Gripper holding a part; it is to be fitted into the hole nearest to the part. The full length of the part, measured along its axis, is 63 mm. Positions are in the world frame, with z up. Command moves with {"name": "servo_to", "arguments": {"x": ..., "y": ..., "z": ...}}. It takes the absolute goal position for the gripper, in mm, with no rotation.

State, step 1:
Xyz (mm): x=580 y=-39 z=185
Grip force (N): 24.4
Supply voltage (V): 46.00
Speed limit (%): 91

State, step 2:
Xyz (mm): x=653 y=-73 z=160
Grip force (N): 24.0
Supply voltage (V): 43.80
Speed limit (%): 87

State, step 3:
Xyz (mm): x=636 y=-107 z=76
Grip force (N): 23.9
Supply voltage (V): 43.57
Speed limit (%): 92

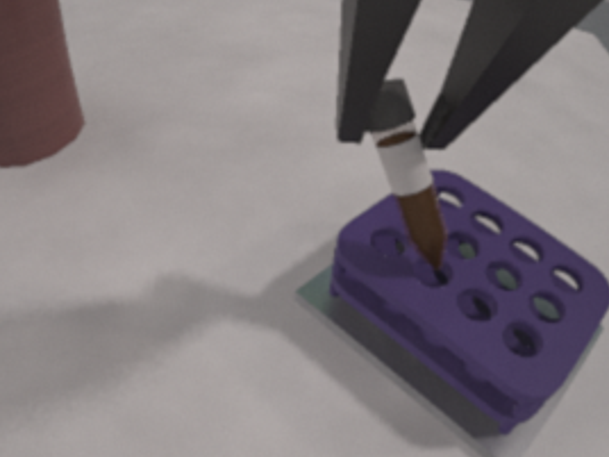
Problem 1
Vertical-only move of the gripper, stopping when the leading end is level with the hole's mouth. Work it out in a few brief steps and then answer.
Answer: Now at x=636 y=-107 z=76
Move by x=0 y=0 z=-3
x: 636 + 0 = 636
y: -107 + 0 = -107
z: 76 - 3 = 73
So: {"name": "servo_to", "arguments": {"x": 636, "y": -107, "z": 73}}
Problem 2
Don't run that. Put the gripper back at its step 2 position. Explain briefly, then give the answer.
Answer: Now at x=636 y=-107 z=76
Move by x=17 y=34 z=84
x: 636 + 17 = 653
y: -107 + 34 = -73
z: 76 + 84 = 160
So: {"name": "servo_to", "arguments": {"x": 653, "y": -73, "z": 160}}
